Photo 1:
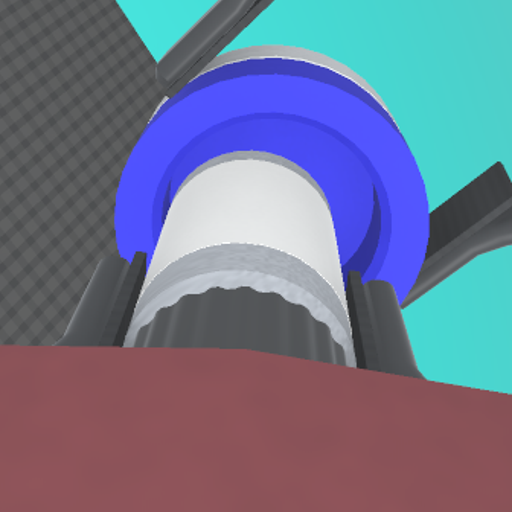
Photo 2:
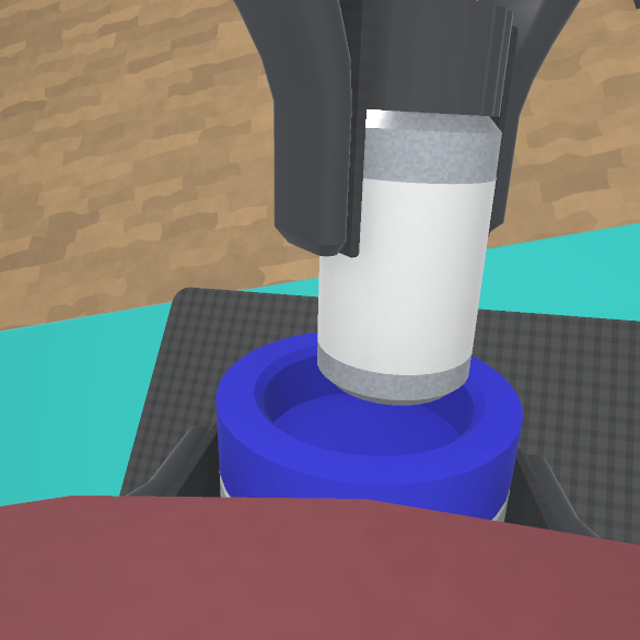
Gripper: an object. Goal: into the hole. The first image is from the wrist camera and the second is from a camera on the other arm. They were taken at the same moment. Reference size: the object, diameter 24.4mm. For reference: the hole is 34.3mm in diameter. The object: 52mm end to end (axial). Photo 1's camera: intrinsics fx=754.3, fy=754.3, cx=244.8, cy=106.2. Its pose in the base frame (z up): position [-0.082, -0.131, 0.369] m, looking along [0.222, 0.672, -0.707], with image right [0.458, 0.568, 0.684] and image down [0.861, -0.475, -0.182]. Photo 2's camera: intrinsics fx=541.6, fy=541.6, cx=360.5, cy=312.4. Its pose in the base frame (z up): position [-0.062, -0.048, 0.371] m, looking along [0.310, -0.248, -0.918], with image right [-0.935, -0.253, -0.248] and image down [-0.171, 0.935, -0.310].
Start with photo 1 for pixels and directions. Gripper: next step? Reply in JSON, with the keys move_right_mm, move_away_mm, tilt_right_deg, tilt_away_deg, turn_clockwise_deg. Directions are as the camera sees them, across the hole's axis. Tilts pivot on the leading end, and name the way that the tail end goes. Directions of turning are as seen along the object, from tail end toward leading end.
{"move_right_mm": 3.1, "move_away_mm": 1.8, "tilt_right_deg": 0, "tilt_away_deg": 0, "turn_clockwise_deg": 0}
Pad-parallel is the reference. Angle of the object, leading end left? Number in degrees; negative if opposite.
0
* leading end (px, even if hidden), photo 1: (250, 222)
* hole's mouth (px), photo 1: (270, 227)
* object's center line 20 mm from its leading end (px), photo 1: (245, 289)
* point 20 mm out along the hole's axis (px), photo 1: (269, 293)
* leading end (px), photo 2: (391, 373)
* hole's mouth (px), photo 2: (369, 387)
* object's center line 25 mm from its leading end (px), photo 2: (404, 220)
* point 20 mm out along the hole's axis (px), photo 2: (377, 269)
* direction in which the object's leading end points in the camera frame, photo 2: [-0.05, 0.93, 0.35]
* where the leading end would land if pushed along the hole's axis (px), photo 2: (390, 386)
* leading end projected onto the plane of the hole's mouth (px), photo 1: (251, 215)
